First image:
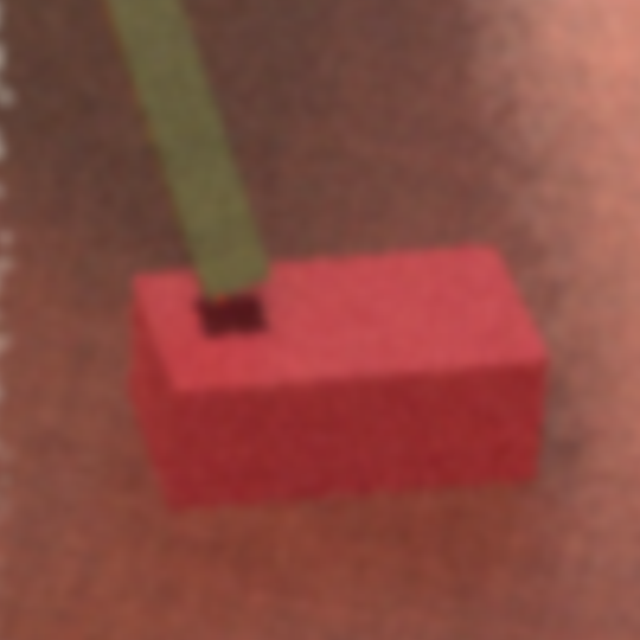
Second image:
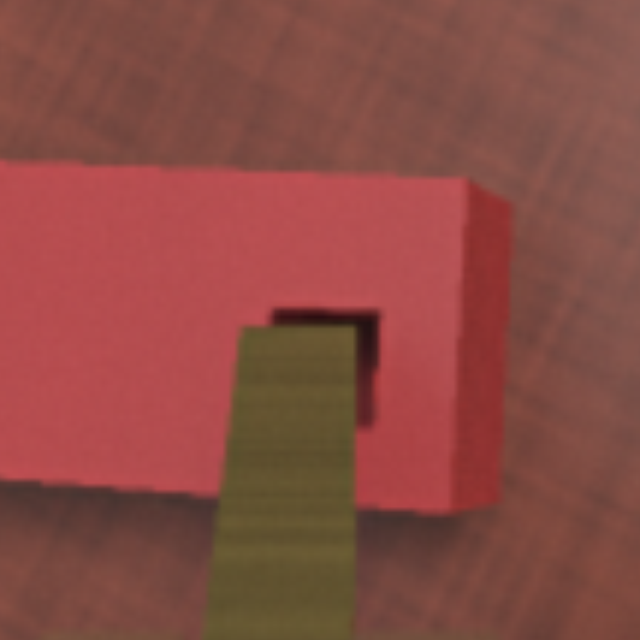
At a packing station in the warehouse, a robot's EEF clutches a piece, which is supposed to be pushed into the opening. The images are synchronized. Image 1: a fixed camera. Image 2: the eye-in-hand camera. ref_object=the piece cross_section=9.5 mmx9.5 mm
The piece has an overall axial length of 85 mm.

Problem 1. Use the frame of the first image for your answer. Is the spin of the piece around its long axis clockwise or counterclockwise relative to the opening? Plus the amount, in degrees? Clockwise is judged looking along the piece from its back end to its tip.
0°
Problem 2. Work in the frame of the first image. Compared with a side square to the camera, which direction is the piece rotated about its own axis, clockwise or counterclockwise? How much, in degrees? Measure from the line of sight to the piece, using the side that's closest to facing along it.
Hard to tell from this view: probably between 17° clockwise and 21° counterclockwise. I'd look again from closer, or from another side.
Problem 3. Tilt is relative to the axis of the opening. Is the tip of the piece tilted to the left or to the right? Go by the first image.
The tip is tilted to the right.
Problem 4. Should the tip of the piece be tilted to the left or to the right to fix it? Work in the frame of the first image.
The tip should be tilted to the left.
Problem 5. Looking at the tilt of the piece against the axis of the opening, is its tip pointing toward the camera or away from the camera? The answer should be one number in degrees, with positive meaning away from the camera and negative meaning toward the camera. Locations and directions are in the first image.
-24
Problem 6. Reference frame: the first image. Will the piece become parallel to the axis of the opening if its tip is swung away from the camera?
Yes
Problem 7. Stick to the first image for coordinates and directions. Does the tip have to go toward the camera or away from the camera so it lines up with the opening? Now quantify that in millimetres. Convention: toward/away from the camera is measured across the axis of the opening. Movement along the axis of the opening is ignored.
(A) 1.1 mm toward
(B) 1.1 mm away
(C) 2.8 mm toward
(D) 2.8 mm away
A
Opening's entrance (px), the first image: (230, 314)
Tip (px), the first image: (234, 283)
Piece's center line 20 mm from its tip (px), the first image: (191, 154)
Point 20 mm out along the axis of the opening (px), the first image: (237, 203)
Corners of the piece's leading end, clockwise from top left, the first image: (197, 288), (260, 267), (272, 278), (208, 299)
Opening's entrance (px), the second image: (321, 367)
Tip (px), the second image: (298, 377)
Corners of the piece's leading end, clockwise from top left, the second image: (240, 325), (355, 325), (355, 429), (241, 429)
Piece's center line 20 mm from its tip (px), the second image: (290, 503)
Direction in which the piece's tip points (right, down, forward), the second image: [0.00, -0.27, 0.96]
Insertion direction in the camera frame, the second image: [0.25, 0.20, 0.95]
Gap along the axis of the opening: 4.9 mm
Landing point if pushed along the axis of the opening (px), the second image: (314, 378)
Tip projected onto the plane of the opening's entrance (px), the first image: (233, 310)
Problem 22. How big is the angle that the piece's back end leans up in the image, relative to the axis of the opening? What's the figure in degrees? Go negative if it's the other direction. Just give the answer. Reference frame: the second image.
-27
